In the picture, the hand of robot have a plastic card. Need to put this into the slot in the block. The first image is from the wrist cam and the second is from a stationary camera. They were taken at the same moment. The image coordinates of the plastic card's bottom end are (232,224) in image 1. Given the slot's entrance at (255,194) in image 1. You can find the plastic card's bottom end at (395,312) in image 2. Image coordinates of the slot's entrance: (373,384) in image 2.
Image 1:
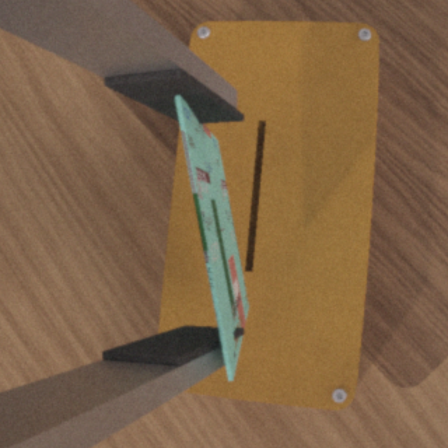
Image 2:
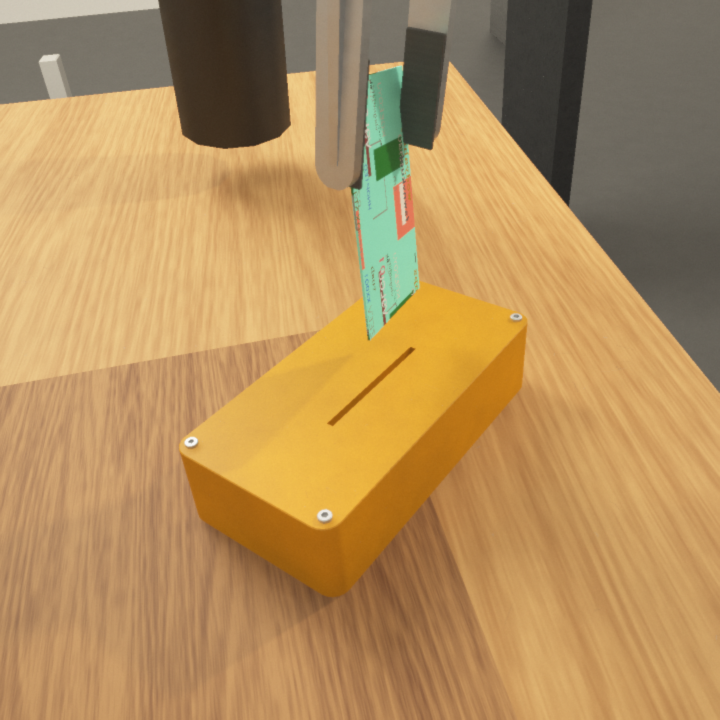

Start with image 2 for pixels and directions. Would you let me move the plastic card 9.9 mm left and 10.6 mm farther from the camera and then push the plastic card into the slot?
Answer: No. That move goes the wrong way. Tilt the plastic card's tail end 2.4 degrees right and 12.9 degrees closer to the camera, pivoting on its tip. Twist it 14.7 degrees clockwise, as seen from its tail end. Shift the plastic card 9.9 mm left and 10.6 mm closer to the camera. Then guide it straight in.
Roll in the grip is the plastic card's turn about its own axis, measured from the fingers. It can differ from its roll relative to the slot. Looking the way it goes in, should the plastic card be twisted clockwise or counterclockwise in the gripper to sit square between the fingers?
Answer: It should be twisted clockwise in the gripper.
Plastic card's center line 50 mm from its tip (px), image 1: (219,230)
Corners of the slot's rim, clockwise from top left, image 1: (258,120), (266,120), (252,272), (244,271)
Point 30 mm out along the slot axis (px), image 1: (238,177)
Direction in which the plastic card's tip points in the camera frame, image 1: [0.05, -0.07, 1.00]
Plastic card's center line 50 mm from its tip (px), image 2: (383,181)
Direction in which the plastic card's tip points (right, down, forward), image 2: [0.11, 0.90, 0.41]
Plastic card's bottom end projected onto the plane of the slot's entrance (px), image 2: (397,366)
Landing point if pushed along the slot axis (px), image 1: (247,233)
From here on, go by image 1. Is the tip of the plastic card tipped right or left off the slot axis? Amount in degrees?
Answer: Left, 8.8 degrees
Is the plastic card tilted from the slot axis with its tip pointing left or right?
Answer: Left
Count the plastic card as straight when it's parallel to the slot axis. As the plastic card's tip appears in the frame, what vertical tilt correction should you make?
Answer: Tip tilted down
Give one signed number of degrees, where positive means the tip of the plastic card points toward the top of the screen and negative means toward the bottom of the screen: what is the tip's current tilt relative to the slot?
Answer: 9.7
